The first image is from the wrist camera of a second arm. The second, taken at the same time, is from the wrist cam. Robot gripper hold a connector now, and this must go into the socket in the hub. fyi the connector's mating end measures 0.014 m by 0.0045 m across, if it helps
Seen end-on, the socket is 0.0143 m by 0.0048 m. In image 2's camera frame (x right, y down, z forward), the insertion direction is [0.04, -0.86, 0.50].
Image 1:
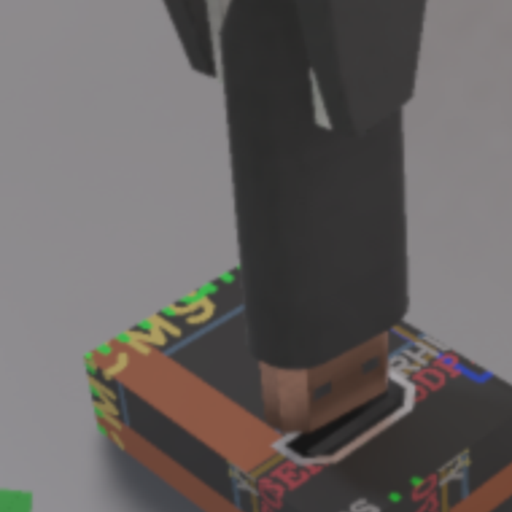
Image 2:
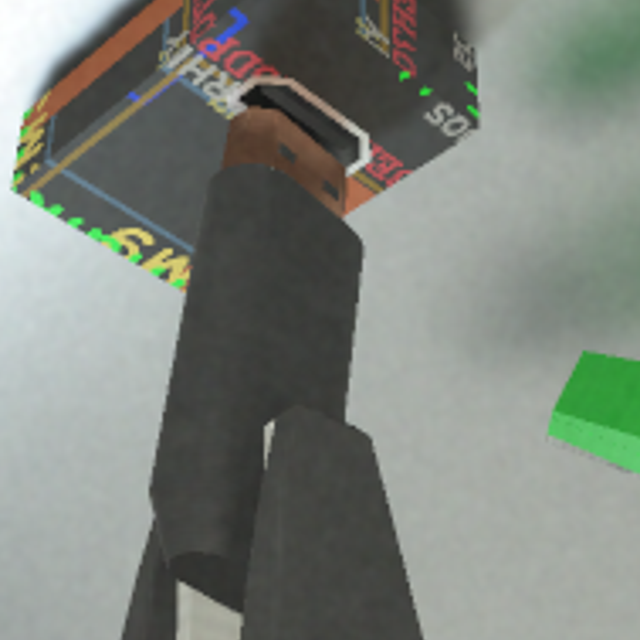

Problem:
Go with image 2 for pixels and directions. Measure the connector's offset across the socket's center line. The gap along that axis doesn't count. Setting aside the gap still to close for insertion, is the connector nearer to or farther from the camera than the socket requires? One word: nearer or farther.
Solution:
farther

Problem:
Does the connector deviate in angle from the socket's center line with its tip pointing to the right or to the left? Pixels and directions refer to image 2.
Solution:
right

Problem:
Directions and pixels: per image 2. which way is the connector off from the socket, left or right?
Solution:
left

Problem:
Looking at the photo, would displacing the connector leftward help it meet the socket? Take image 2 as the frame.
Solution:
No

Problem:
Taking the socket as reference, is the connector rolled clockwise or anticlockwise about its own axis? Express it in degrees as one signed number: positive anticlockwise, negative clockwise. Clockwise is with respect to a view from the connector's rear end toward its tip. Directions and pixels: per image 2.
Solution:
-2

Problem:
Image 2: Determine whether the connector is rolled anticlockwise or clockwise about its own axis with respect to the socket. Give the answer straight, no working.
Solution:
clockwise

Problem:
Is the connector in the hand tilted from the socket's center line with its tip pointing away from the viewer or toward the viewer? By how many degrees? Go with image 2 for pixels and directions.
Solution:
1° away
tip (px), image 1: [334, 403]
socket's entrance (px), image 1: [352, 420]
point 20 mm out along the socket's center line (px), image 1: [338, 260]
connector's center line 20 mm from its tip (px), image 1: [323, 231]
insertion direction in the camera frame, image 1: [0.04, 0.82, 0.58]
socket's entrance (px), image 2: [307, 124]
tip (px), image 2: [297, 148]
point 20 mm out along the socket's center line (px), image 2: [302, 289]
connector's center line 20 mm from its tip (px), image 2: [272, 311]
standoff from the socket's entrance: 1.5 mm
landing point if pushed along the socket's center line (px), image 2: [297, 137]
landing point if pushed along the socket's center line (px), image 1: [335, 414]
